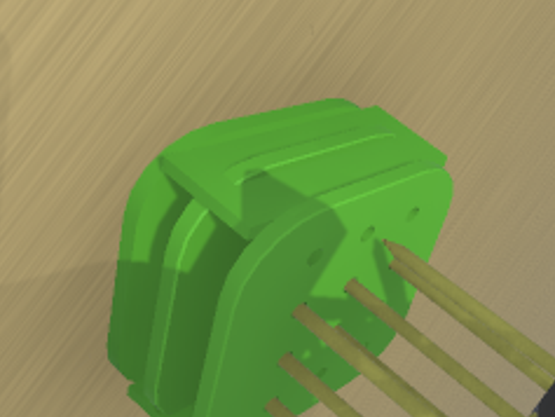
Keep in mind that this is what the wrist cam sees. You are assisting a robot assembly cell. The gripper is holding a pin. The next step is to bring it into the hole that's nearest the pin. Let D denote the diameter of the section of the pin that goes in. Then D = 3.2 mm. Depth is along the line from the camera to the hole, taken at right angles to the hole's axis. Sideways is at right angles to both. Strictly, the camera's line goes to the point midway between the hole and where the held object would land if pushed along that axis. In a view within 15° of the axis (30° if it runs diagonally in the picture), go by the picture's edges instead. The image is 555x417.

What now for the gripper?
Tilt the pin's back end 2.3° toward the viewer, pivoting on its leading end. Shift the pin 1.0 mm toward the bottom of the picture and 1.7 mm toward the viewer. Then push it straight in.
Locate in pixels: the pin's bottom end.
(382, 239)
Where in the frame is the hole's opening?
(367, 234)
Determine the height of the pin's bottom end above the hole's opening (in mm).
2.6 mm
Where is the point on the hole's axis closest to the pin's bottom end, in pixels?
(376, 241)
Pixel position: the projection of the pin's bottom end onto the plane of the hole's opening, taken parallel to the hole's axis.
(373, 232)
